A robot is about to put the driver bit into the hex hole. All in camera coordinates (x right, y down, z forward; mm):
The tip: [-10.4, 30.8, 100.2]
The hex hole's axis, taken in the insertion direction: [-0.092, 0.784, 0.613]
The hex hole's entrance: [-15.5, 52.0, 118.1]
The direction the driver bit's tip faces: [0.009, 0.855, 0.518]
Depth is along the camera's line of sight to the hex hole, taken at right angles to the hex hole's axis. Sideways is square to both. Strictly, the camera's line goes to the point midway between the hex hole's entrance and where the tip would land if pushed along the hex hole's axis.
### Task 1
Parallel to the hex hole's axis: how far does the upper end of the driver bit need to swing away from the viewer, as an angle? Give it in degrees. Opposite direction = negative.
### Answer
-7.2

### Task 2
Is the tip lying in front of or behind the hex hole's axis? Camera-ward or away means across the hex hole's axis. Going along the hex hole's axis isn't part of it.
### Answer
in front

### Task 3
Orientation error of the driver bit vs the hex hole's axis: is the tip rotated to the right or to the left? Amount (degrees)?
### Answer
5.3 deg right

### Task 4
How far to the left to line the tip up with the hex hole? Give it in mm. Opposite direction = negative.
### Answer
+3
